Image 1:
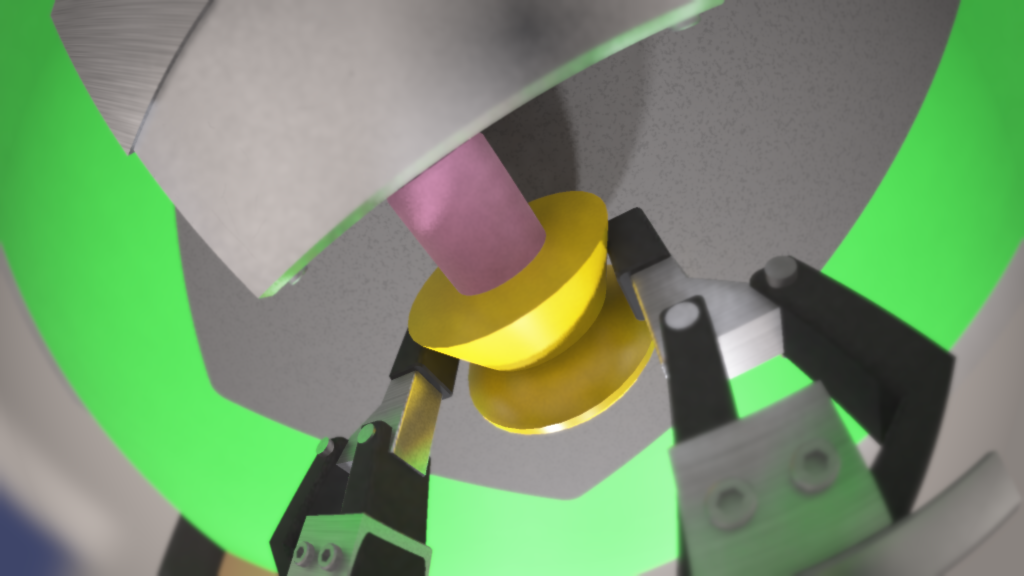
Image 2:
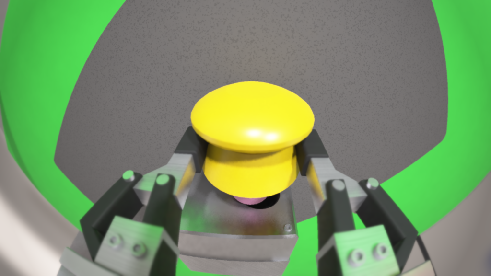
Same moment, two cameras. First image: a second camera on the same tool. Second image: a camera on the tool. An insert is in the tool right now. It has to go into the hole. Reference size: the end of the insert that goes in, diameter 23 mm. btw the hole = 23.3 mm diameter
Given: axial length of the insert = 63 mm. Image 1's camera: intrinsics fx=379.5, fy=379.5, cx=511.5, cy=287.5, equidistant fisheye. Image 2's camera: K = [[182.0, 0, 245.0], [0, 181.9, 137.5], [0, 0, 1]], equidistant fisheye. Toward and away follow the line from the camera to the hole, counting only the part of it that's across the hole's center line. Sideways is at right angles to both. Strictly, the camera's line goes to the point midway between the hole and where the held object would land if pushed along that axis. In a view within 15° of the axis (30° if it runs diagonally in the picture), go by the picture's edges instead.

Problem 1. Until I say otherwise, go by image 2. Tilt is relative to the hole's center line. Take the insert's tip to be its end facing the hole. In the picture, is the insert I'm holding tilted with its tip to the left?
Yes
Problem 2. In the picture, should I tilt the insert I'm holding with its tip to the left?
No
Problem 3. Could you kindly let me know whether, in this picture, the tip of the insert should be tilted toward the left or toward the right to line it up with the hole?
The tip should be tilted toward the right.
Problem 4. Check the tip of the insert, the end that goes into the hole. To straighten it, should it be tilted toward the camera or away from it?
Toward the camera
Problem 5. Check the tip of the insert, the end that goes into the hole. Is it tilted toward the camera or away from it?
Away from it
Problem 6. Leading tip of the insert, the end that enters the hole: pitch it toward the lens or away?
Toward the lens
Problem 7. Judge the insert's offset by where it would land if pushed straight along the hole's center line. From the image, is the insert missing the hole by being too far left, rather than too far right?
Yes
